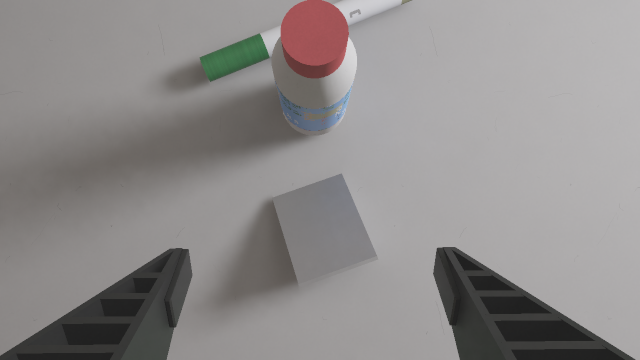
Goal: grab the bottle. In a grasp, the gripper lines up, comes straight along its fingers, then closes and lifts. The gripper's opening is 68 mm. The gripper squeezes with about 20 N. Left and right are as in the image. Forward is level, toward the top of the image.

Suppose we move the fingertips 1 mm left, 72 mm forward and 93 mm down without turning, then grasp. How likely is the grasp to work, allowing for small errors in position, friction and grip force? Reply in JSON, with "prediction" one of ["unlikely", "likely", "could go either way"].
{"prediction": "unlikely"}

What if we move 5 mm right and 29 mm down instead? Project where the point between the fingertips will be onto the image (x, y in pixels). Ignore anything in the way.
(326, 256)

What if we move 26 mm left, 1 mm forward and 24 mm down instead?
(232, 255)

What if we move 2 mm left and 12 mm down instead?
(306, 258)

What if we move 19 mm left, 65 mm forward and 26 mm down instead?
(256, 65)

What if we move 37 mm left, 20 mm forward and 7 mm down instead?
(188, 190)

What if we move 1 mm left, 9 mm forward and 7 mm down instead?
(311, 230)

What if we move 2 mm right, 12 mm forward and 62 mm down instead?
(317, 223)
